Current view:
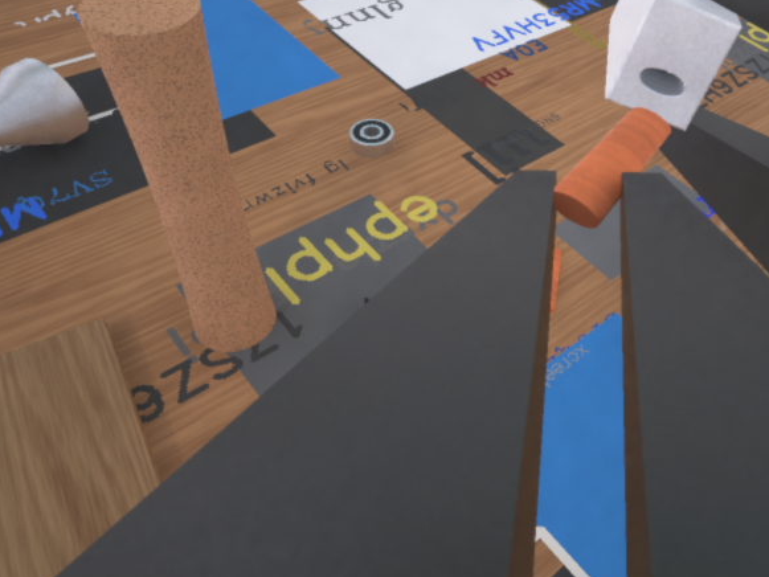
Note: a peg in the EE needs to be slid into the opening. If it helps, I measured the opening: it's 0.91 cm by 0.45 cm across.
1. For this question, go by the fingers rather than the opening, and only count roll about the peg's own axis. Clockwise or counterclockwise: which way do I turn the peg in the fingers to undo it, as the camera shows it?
counterclockwise
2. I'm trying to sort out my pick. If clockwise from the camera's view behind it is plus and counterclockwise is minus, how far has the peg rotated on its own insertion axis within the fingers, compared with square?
24°
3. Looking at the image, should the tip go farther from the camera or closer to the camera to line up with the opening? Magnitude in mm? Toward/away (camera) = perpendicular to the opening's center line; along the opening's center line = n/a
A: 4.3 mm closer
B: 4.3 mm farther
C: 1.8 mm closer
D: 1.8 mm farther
C
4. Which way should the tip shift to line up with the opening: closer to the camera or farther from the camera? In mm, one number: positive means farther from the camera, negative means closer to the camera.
-1.8
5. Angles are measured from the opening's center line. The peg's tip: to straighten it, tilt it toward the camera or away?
Toward, by 8°.
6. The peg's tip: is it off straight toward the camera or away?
Away, by 8°.
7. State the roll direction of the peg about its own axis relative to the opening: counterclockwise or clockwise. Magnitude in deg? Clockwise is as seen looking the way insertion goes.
Clockwise, 2 deg
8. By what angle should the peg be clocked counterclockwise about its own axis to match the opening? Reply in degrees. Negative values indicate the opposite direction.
2
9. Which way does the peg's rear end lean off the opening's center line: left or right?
Left
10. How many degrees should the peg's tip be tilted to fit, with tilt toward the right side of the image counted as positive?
-17°
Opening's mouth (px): [662, 82]
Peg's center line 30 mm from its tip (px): [591, 188]
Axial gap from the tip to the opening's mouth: 12.2 mm
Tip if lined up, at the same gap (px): [665, 110]
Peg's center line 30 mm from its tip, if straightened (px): [656, 212]
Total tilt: 19 deg
